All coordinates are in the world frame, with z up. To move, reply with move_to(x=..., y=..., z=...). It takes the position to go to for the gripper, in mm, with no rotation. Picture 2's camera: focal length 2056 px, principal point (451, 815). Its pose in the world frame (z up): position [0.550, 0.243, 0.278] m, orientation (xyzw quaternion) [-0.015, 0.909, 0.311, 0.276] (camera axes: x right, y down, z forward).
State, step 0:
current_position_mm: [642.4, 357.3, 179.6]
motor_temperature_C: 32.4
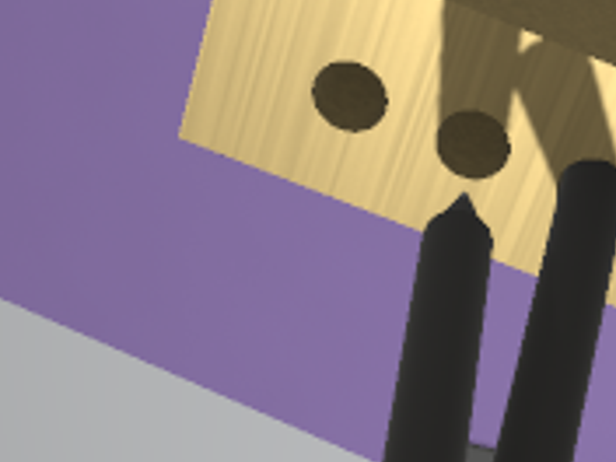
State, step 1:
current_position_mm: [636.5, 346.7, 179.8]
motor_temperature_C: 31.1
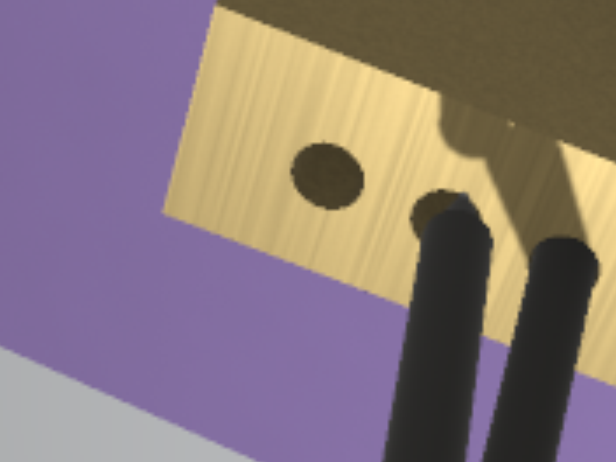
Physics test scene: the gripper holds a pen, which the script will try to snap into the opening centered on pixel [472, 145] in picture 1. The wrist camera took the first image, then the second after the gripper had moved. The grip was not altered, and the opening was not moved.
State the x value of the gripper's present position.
636.5
